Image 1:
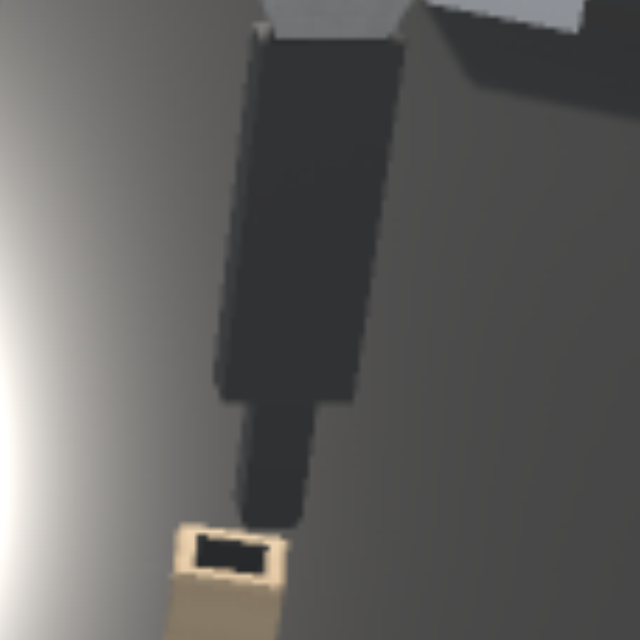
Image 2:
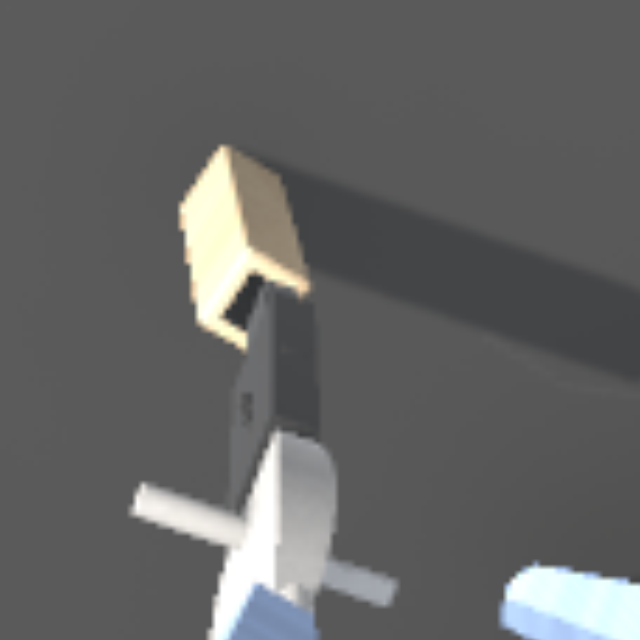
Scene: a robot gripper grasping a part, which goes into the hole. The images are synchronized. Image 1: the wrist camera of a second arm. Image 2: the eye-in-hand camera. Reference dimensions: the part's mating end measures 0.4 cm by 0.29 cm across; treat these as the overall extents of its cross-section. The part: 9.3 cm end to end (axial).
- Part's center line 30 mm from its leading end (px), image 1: [318, 110]
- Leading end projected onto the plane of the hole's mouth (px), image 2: [270, 287]
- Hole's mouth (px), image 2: [254, 304]
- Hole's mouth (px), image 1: [231, 555]
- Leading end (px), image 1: [265, 519]
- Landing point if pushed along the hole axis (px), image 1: [258, 561]
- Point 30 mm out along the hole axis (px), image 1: [289, 176]

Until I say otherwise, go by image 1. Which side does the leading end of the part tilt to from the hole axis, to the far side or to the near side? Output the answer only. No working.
Near side
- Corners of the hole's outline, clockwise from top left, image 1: [200, 536], [265, 545], [263, 574], [196, 564]
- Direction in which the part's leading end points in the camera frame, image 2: [0.00, -0.20, 0.98]
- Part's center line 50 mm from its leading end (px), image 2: [273, 576]

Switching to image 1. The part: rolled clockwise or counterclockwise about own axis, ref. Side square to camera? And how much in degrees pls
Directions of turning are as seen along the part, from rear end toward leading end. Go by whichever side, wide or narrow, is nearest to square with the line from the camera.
Hard to tell from this view: probably between 16° clockwise and 22° counterclockwise. A closer look or another angle would help.
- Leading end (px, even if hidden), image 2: [273, 303]

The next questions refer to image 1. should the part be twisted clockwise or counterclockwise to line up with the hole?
clockwise

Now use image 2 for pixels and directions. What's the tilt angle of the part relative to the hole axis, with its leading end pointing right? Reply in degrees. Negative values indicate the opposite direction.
4

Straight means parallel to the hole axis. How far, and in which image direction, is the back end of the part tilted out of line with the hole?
4° to the left
